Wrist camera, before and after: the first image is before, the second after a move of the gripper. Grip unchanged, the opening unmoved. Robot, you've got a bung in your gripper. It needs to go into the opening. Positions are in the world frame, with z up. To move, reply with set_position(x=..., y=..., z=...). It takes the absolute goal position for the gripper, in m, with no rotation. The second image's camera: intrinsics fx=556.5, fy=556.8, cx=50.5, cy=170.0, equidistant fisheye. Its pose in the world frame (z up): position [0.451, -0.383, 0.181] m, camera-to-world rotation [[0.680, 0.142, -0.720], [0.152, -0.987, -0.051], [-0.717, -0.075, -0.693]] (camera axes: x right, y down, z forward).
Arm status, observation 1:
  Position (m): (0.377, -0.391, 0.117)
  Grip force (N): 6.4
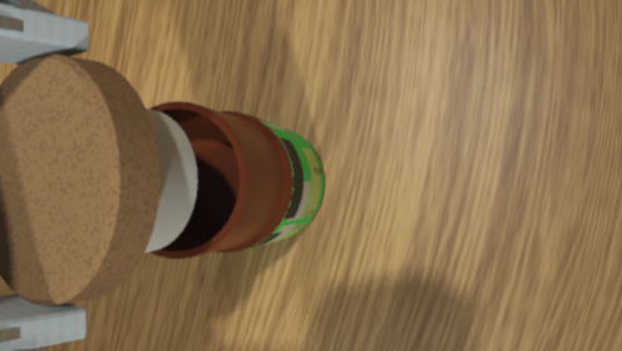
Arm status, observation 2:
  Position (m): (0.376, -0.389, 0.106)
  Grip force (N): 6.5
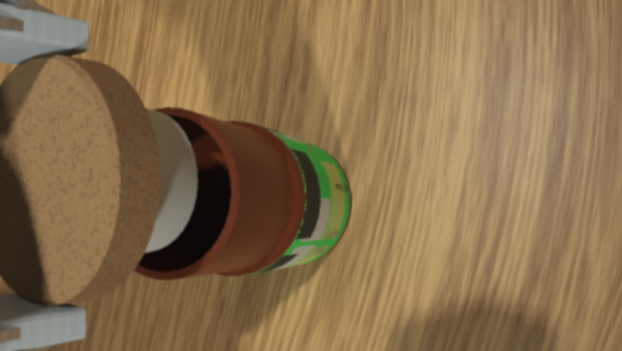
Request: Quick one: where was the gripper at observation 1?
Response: (0.377, -0.391, 0.117)
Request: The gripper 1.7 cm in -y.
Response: set_position(x=0.376, y=-0.406, z=0.106)
